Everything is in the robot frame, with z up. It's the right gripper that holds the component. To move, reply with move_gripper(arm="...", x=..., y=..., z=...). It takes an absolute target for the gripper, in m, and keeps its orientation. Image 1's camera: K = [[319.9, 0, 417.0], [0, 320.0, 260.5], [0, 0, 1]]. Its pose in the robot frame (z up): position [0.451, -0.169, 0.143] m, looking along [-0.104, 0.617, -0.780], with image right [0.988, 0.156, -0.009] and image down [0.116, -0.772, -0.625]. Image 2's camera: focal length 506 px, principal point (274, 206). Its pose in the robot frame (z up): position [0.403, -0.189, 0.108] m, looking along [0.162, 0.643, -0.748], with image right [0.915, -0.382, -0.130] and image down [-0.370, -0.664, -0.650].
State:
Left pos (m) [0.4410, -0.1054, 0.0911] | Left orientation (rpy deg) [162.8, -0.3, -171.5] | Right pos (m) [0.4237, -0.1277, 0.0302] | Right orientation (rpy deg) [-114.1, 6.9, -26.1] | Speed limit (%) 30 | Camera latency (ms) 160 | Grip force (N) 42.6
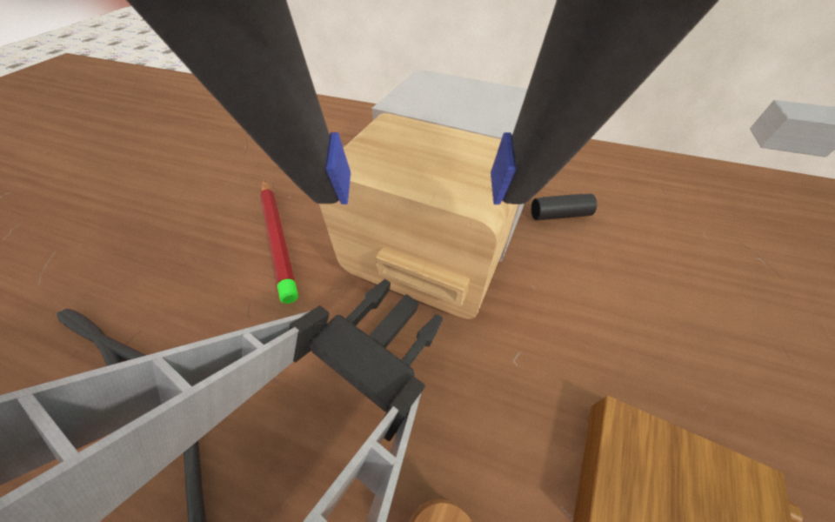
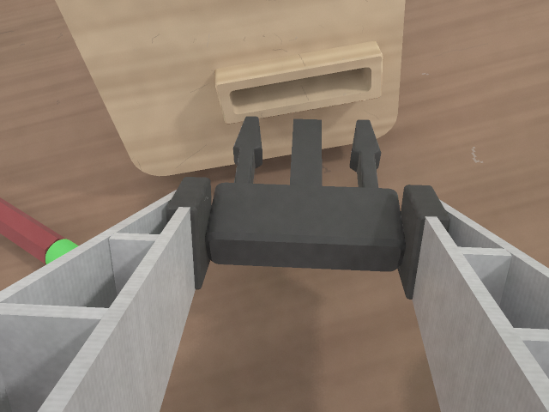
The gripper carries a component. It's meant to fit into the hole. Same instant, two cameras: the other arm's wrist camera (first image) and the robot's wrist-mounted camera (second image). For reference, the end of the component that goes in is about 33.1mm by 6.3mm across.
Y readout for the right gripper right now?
-0.1277
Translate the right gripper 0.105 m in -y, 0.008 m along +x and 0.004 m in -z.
move_gripper(arm="right", x=0.4317, y=-0.2327, z=0.0262)
